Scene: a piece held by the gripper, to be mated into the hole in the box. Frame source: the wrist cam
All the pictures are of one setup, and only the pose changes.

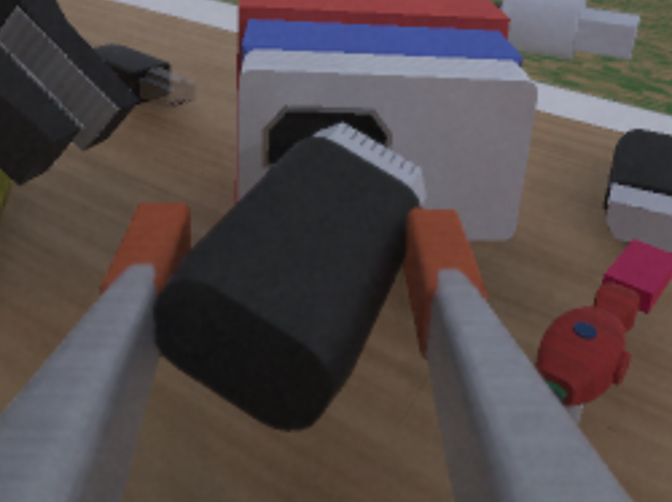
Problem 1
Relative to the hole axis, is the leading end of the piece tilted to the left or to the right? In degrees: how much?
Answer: 21° right
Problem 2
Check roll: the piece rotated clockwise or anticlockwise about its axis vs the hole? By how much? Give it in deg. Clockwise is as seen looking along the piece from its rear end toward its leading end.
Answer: 22° clockwise
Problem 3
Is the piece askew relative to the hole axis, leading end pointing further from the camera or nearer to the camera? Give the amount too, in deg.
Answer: 4° further
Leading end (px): [369, 167]
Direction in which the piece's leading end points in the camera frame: [0.30, -0.31, 0.90]
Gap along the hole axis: 13.2 mm

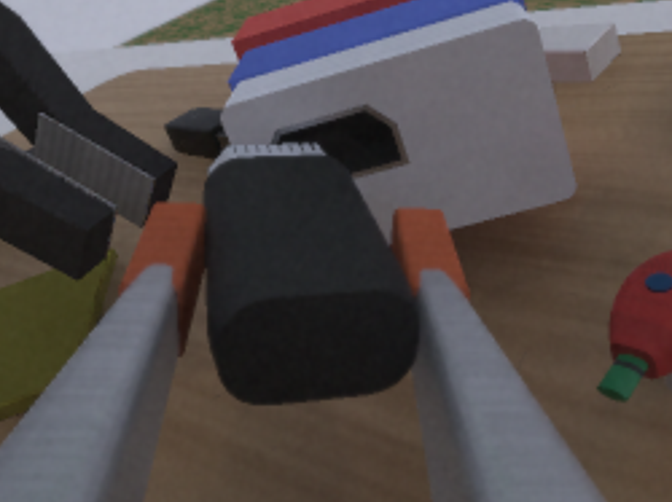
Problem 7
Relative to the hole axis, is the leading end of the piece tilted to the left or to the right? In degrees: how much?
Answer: 13° left
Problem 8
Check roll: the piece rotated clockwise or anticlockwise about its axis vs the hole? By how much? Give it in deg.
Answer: 21° clockwise
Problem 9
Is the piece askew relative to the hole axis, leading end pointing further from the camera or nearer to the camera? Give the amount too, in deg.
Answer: 7° further
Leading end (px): [272, 172]
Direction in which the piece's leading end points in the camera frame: [-0.22, -0.27, 0.94]
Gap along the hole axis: 3.3 mm

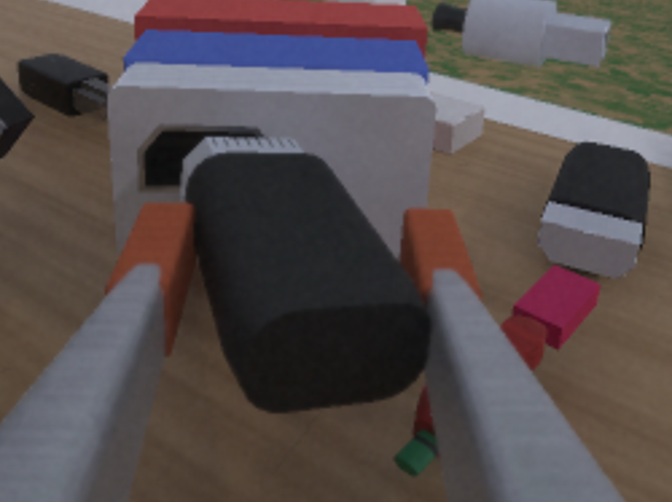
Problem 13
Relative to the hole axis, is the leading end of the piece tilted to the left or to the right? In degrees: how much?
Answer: 16° left
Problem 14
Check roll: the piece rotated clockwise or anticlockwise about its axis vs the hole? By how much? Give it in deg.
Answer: 7° clockwise
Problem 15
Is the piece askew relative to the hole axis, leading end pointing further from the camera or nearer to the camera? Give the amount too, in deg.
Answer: 5° further
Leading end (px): [247, 165]
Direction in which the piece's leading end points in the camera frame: [-0.34, -0.32, 0.88]
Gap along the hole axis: 3.2 mm

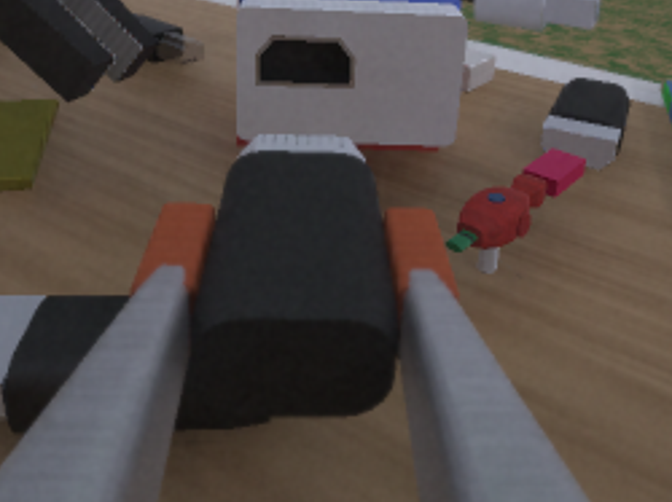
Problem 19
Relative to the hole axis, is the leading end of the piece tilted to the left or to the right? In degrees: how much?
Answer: 0°
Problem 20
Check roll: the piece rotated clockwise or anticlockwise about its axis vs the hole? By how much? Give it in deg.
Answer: 0°
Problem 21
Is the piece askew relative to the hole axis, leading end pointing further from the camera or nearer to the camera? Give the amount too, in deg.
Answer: 0°
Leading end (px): [302, 161]
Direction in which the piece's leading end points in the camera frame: [-0.06, -0.35, 0.94]
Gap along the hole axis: 54.8 mm

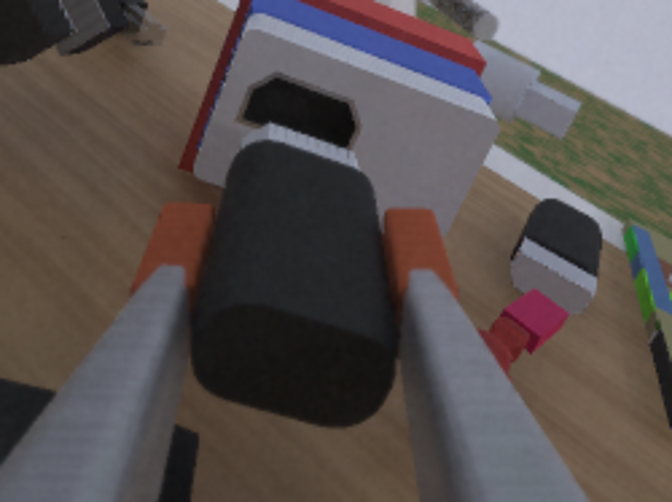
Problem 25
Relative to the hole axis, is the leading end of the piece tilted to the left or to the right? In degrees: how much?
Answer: 0°
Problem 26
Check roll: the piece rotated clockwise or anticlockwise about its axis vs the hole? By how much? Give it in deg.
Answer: 0°
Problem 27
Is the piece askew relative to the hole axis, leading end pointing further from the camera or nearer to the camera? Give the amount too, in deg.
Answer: 0°
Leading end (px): [301, 162]
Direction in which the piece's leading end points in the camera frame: [-0.06, -0.34, 0.94]
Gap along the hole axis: 22.0 mm

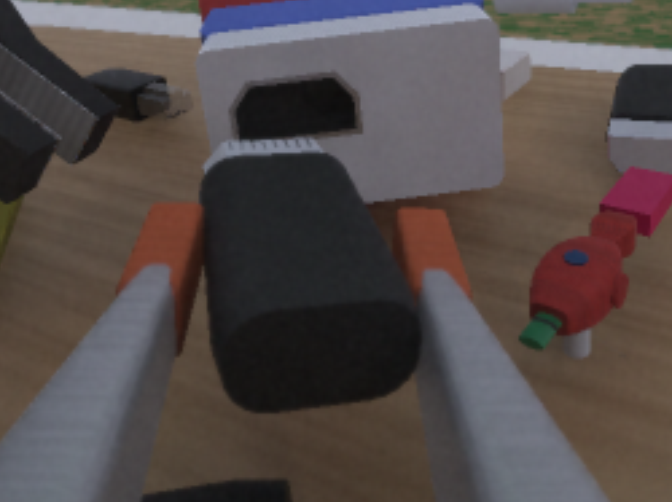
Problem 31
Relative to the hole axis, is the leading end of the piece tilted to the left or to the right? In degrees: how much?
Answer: 9° left
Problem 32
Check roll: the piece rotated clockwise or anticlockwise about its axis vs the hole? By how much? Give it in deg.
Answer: 9° clockwise
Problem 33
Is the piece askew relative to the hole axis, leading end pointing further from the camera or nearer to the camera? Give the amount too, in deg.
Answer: 2° further
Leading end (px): [267, 167]
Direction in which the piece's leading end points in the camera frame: [-0.24, -0.31, 0.92]
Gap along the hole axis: 13.0 mm

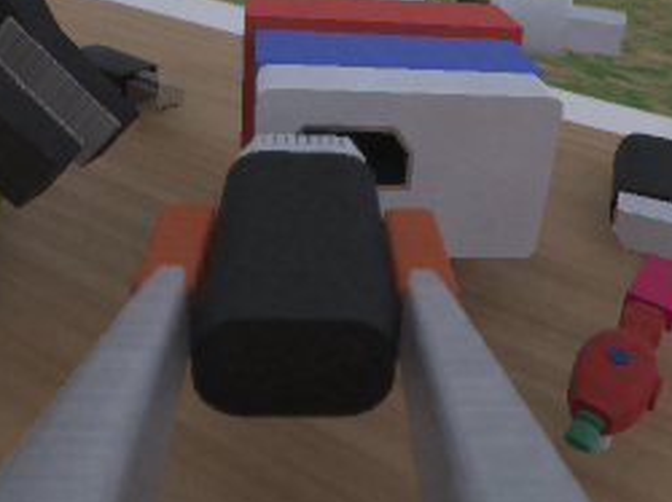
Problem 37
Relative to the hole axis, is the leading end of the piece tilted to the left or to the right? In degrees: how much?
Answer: 3° right
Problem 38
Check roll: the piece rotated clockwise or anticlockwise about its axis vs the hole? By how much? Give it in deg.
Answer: 1° anticlockwise
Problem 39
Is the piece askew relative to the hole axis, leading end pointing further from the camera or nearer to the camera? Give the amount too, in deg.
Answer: 2° further
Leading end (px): [302, 161]
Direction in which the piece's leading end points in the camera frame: [-0.06, -0.35, 0.94]
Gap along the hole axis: 4.8 mm

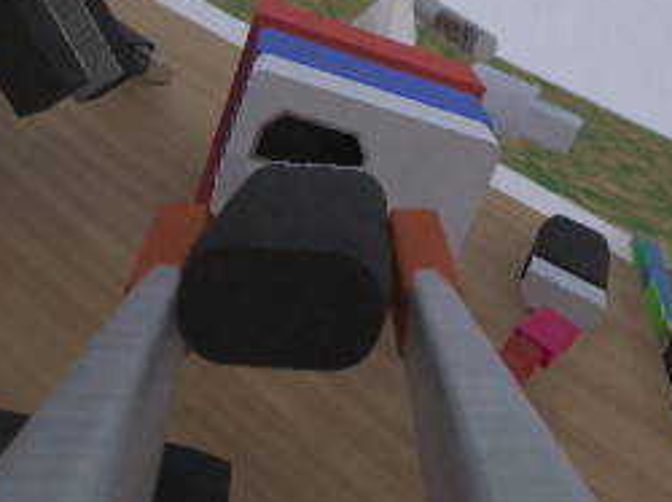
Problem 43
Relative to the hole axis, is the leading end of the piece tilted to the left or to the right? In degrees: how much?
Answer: 5° right
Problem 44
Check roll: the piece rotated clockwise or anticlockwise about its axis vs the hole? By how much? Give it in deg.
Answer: 17° anticlockwise
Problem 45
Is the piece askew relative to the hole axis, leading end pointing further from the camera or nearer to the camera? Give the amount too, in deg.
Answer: 13° further
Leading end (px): [318, 193]
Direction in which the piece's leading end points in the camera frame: [0.03, -0.10, 0.99]
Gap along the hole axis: 25.9 mm
